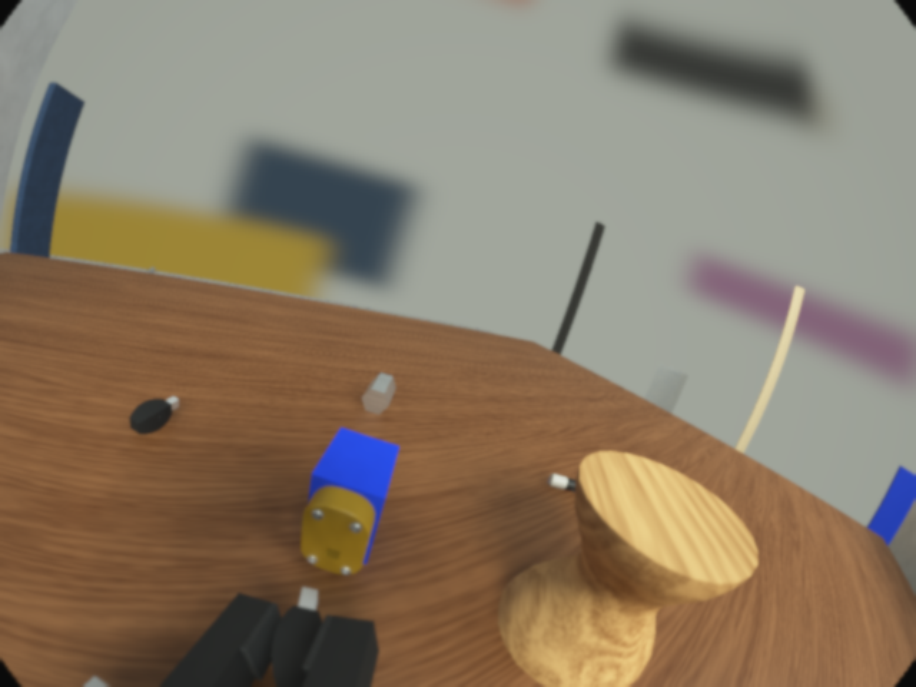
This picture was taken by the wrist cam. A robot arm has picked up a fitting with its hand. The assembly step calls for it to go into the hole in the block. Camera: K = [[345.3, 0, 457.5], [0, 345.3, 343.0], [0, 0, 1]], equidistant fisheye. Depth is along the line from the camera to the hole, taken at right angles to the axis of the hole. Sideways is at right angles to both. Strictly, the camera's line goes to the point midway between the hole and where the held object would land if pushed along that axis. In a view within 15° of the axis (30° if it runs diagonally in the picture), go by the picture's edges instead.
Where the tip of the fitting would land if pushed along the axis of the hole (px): [327, 549]

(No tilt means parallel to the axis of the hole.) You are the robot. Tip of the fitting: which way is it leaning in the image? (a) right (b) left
b

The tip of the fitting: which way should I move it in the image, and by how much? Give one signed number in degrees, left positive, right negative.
-7°

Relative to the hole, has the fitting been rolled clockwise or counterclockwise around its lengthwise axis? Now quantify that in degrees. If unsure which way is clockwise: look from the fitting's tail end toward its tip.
Hard to tell from this view: somewhere between 2 degrees clockwise and 40 degrees counterclockwise. A closer look or another angle would help.
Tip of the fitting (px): [310, 592]
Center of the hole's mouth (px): [332, 553]

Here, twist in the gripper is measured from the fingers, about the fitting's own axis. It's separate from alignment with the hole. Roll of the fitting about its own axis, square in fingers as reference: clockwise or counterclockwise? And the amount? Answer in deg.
Can't tell exactly from this view: somewhere between 40 degrees clockwise and 3 degrees counterclockwise. I'd look again from closer, or from another side.
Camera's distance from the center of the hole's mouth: 13.7 cm

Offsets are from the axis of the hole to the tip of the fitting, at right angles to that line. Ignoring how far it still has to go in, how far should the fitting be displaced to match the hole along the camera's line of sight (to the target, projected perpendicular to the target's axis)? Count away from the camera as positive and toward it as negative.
+1.5 mm

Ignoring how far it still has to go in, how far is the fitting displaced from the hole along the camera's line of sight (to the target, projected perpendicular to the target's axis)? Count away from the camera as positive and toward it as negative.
-1.5 mm
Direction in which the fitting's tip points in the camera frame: [-0.13, -0.26, 0.96]

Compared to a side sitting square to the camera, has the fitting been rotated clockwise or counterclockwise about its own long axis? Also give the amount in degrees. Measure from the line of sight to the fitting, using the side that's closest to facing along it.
Unclear from this view: somewhere between 12 degrees clockwise and 31 degrees counterclockwise. A closer look or another angle would help.
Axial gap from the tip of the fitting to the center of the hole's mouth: 21.1 mm
